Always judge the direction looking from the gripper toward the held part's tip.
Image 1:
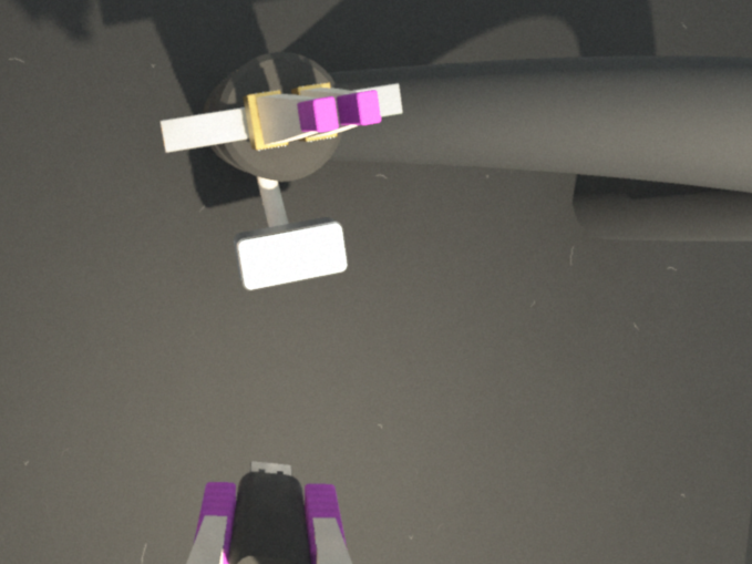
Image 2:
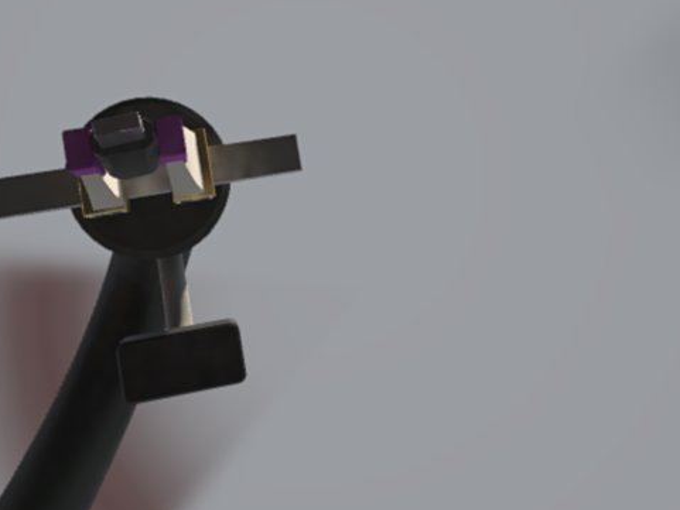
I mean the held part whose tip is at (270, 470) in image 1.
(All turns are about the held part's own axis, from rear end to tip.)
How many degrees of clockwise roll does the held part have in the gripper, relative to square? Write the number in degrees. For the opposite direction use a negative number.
5

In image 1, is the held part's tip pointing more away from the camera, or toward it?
Away
